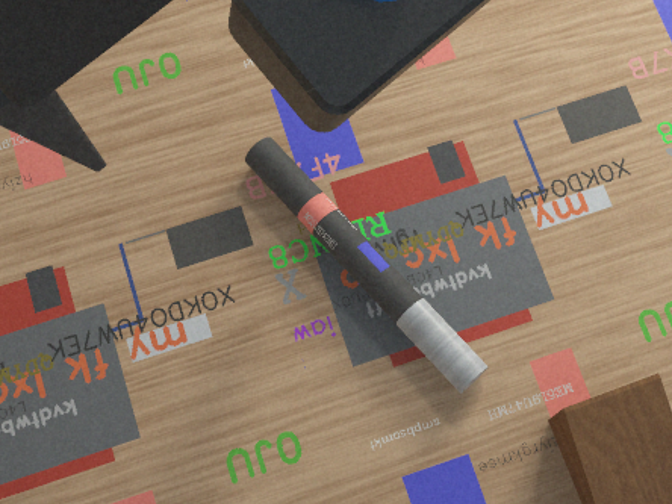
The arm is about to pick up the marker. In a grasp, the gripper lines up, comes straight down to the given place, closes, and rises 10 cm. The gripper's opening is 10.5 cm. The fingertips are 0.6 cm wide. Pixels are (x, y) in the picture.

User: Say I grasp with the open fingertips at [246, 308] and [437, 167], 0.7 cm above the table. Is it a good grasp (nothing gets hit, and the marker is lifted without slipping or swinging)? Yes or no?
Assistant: Yes
